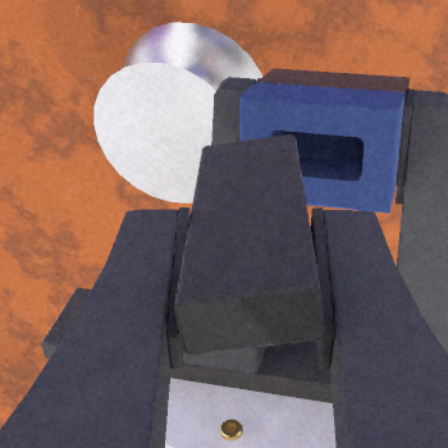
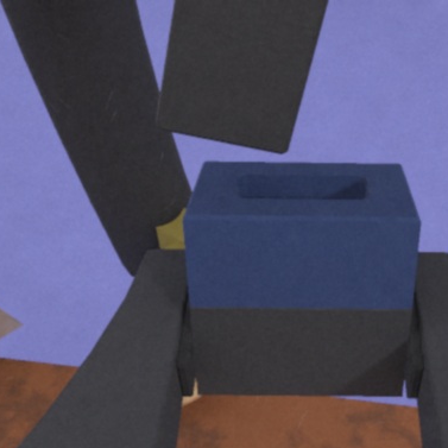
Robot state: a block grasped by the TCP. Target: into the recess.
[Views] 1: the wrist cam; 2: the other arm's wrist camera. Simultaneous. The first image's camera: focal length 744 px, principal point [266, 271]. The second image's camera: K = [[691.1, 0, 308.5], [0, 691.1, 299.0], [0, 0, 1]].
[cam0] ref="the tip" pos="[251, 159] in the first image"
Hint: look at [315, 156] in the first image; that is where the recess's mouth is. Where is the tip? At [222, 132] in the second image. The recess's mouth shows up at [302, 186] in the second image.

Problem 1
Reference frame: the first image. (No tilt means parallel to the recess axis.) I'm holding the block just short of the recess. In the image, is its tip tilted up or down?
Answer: Up

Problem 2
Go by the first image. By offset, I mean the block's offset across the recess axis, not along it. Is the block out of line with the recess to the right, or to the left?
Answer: left

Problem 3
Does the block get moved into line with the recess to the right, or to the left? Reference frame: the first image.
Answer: right

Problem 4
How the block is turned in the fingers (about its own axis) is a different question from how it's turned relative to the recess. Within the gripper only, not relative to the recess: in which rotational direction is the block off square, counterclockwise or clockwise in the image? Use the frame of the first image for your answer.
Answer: Counterclockwise

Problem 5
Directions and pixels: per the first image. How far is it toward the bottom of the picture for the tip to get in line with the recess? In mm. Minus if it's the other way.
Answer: 1

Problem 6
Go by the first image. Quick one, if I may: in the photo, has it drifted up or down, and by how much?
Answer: Up, 1 mm

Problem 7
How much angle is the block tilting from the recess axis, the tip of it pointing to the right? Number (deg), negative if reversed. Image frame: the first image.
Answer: -14

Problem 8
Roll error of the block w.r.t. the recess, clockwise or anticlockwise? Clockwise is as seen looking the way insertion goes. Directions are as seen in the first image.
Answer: Anticlockwise

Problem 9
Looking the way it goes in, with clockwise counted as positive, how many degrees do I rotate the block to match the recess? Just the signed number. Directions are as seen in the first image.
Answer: +8
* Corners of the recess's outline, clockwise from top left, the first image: [269, 129], [364, 137], [361, 182], [268, 173]
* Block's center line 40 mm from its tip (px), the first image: [250, 288]
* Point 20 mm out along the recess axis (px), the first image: [289, 198]
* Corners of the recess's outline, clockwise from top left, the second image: [239, 174], [365, 176], [370, 199], [233, 198]
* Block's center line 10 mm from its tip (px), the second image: [241, 42]
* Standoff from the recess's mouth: 6 mm
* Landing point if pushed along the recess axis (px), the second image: [224, 184]
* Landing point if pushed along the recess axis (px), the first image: [260, 148]

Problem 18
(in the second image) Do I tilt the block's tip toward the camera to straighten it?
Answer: Yes.

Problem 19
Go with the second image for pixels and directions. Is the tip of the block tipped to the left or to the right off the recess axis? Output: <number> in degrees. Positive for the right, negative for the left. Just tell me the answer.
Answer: -14
